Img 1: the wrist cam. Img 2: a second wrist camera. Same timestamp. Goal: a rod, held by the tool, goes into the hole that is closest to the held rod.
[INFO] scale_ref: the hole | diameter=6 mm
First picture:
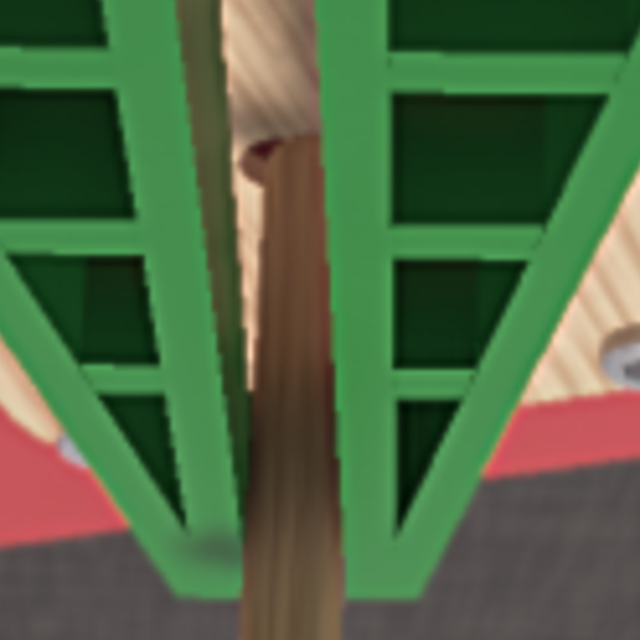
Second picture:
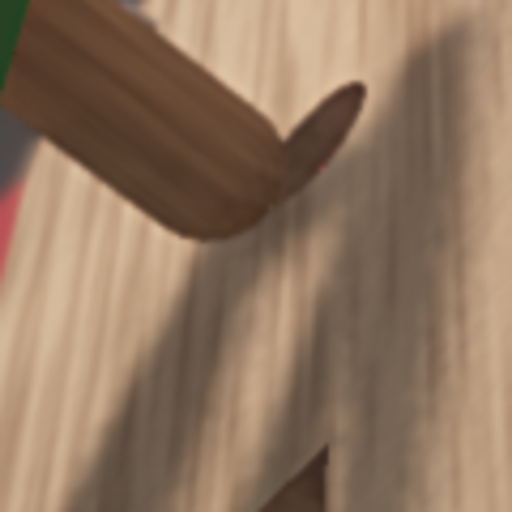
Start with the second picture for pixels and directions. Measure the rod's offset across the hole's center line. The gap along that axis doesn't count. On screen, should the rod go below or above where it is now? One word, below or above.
above
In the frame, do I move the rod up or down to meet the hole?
up
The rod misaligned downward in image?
Yes
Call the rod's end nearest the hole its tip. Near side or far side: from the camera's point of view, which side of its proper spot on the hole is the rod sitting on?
Near side
